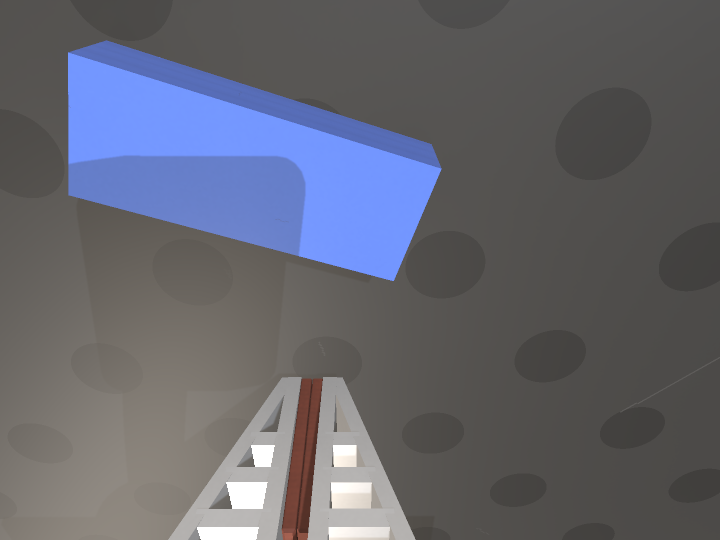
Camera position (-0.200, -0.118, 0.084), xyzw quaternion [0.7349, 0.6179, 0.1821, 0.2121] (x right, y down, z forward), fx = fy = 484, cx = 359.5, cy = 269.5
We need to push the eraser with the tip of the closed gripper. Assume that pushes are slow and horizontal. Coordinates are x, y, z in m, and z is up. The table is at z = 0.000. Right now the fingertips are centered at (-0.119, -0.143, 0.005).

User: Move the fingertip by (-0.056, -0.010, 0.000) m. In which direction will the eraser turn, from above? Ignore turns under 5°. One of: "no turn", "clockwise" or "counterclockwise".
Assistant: clockwise
